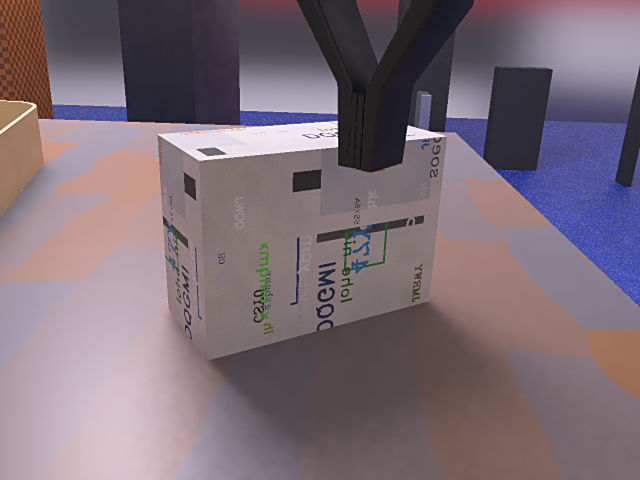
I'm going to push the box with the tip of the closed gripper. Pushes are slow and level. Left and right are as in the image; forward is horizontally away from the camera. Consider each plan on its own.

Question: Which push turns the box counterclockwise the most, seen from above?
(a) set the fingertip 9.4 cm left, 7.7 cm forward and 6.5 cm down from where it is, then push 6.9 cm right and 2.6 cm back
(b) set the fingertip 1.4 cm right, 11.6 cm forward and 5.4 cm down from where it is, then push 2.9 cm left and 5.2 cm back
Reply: (a)
